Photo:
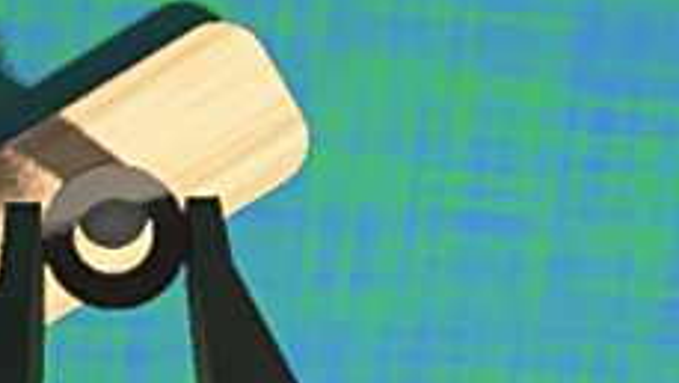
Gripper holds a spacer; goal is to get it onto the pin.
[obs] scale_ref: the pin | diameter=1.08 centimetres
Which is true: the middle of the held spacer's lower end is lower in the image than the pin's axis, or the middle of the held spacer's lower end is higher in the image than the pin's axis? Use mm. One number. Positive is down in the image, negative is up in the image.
3
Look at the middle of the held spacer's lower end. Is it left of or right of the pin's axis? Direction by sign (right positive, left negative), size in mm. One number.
0
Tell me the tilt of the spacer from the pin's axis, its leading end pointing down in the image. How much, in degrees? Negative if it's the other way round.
0
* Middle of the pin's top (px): (112, 213)
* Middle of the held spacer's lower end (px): (113, 233)
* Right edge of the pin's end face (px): (143, 213)
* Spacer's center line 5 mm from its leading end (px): (114, 237)
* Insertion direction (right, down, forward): [0.00, -0.13, 0.99]
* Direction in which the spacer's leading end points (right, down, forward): [-0.04, -0.13, 0.99]
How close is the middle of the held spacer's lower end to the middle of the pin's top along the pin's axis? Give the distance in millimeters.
Can't tell exactly when looking along the axis: probably 0 to 6 mm. A side view would help.
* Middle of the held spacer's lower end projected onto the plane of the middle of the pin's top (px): (113, 233)
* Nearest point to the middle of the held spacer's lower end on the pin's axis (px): (112, 214)
